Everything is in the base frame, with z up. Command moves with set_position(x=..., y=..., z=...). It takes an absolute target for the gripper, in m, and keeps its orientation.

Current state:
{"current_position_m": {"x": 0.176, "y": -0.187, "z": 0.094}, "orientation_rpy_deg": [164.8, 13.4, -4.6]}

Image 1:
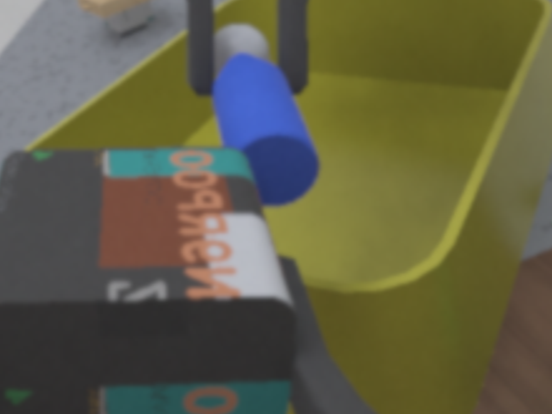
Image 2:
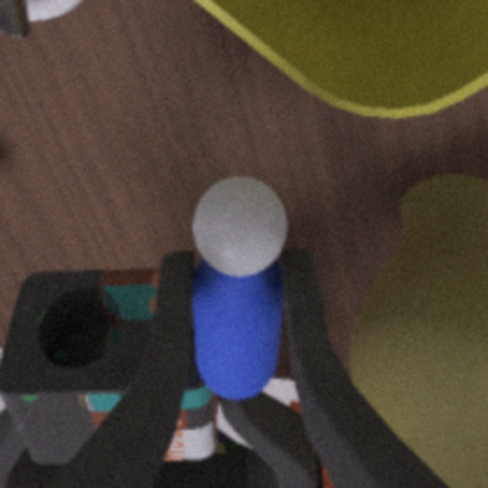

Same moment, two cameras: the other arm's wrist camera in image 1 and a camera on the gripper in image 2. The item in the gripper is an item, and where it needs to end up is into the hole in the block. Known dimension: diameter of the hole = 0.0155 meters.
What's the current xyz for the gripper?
{"x": 0.176, "y": -0.187, "z": 0.094}
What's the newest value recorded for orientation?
[164.8, 13.4, -4.6]
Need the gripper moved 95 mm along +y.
set_position(x=0.176, y=-0.092, z=0.094)
